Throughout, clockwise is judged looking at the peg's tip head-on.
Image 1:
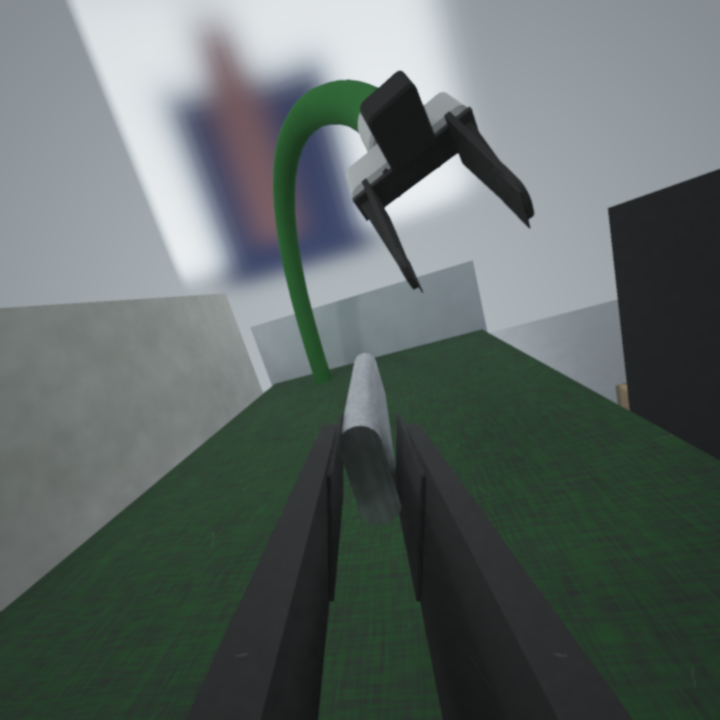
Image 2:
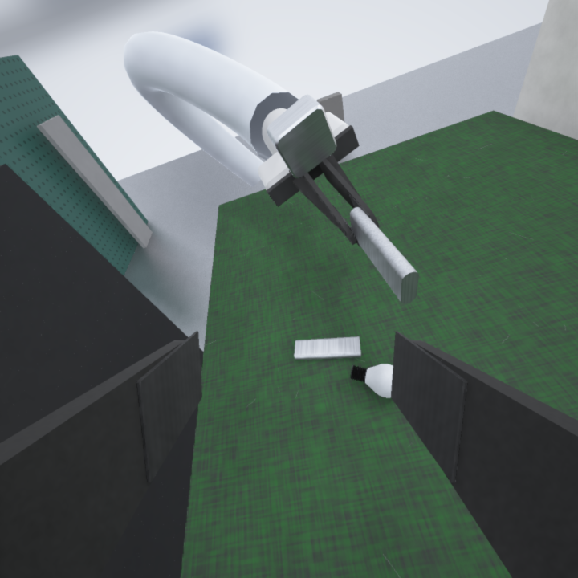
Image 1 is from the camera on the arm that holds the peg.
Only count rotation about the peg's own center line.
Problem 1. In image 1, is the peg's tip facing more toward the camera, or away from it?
away
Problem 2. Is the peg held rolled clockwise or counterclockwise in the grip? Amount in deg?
clockwise, 16°
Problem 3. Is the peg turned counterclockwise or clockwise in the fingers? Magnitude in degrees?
clockwise, 16°
